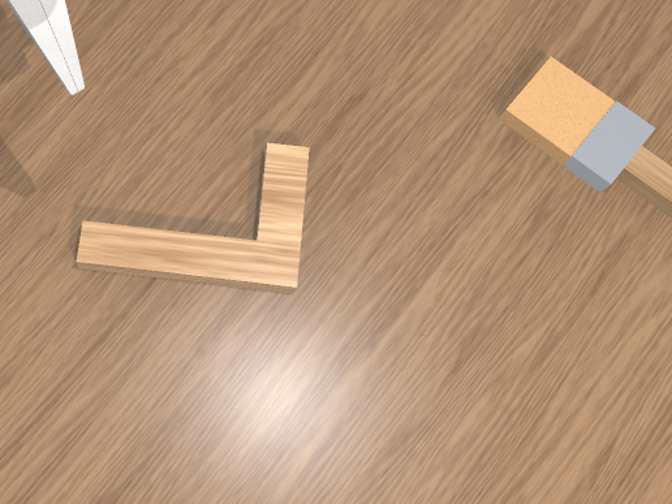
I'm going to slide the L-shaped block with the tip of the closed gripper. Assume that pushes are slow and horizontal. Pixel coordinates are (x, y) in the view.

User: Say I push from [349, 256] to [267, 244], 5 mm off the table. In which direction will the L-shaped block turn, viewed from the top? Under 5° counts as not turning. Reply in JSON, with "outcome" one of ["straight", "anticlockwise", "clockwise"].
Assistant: {"outcome": "straight"}
